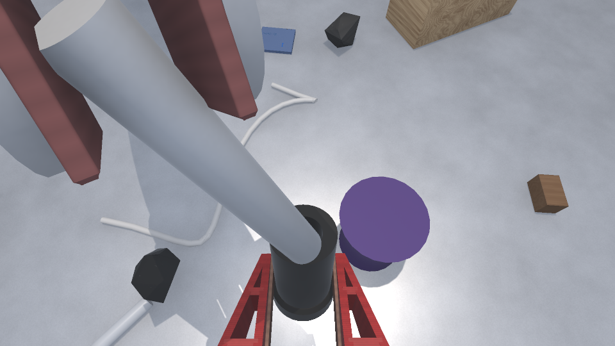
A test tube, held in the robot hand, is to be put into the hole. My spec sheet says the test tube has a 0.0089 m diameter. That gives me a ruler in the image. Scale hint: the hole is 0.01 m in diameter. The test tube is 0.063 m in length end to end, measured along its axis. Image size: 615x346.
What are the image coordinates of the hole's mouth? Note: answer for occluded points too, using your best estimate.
[303, 232]

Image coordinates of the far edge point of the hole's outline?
[303, 216]

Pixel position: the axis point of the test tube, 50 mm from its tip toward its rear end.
[165, 111]

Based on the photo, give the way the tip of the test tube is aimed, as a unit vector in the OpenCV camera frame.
[0.33, 0.50, 0.80]

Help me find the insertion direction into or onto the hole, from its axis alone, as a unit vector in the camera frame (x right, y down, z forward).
[-0.01, 0.66, 0.75]

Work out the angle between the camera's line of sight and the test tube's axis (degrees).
27.5°

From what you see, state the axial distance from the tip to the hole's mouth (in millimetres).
1.6 mm

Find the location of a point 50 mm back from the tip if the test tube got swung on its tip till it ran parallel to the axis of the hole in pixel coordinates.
[306, 53]

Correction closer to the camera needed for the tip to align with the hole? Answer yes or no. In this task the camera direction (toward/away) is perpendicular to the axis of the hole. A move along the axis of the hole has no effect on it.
No

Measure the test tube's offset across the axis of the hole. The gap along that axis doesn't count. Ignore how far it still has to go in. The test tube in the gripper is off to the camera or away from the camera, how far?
To the camera, 4.9 mm.

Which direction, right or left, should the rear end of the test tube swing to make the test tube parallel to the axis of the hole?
Right

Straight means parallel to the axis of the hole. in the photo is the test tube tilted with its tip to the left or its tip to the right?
right

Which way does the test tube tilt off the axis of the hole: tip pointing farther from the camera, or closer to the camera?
Farther

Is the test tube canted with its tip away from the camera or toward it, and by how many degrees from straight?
Tip away from the camera, 8.8°

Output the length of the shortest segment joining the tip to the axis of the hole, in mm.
4.9 mm
